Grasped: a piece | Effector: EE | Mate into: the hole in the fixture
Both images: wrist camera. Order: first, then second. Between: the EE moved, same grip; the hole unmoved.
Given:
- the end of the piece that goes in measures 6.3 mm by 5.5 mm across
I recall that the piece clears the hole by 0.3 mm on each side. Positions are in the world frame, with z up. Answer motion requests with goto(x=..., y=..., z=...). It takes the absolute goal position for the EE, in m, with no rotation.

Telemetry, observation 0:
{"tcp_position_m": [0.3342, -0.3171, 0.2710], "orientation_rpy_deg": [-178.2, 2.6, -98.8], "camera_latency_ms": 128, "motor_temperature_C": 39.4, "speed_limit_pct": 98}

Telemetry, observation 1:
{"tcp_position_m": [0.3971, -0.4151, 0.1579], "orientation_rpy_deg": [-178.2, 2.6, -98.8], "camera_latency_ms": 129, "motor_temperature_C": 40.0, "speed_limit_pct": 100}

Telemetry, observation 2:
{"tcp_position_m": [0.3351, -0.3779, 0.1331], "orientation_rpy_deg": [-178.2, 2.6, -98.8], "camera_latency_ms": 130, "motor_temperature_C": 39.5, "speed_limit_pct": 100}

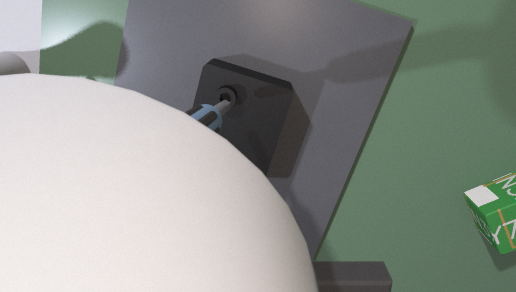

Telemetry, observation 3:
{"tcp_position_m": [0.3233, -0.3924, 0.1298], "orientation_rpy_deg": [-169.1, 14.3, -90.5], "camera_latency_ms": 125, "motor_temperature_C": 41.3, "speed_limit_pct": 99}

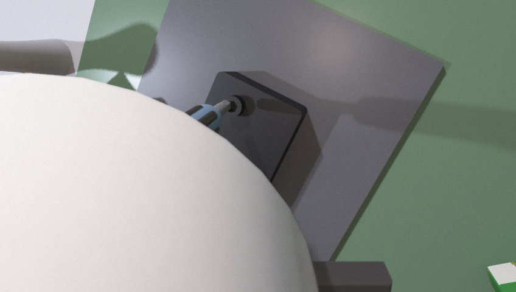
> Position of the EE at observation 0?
[0.3342, -0.3171, 0.2710]
